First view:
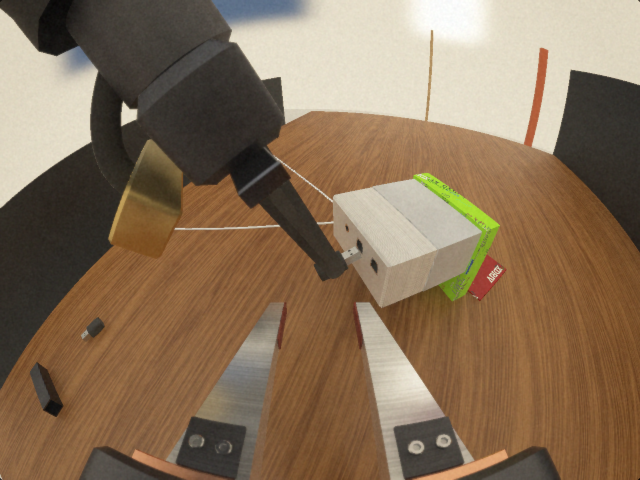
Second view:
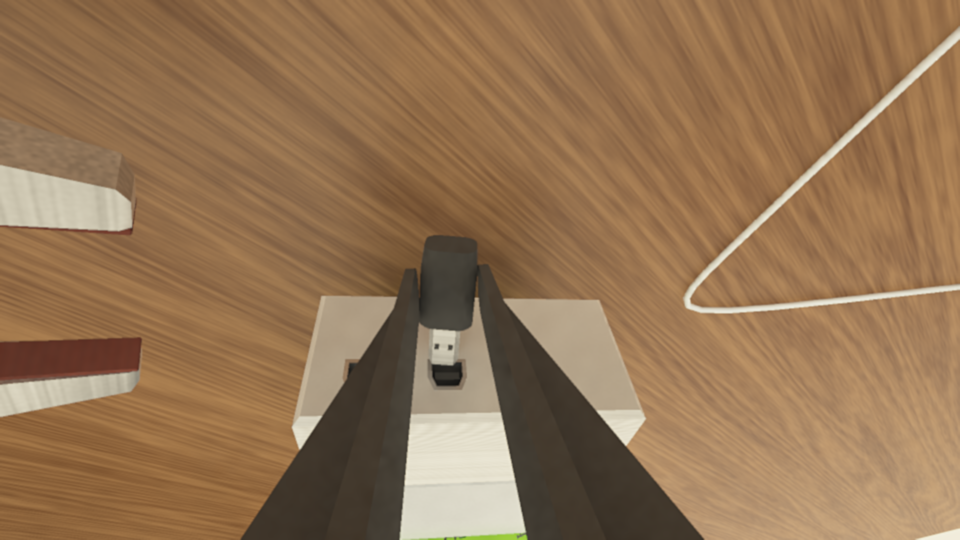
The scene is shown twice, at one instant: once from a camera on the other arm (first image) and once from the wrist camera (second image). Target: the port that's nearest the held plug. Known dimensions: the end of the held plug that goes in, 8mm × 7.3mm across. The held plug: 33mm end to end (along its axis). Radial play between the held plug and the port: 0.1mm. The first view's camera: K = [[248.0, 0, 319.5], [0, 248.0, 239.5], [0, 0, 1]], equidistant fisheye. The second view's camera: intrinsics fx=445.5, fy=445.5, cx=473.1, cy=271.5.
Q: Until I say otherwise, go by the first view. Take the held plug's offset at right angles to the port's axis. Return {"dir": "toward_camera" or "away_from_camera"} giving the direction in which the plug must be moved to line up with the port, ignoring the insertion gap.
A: {"dir": "toward_camera"}
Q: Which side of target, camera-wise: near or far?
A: Far.
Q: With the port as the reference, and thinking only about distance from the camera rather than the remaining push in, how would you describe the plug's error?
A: Further from the camera than the target
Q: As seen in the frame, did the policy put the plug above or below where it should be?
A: Below
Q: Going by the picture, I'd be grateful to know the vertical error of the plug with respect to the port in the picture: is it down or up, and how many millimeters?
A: Down, 4 mm
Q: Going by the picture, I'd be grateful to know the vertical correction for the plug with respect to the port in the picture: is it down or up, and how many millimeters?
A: Up, 4 mm
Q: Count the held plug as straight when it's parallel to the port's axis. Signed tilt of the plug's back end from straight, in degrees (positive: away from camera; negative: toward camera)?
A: +13.7°
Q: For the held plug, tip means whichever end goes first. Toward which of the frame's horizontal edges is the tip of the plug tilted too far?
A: Toward the top edge
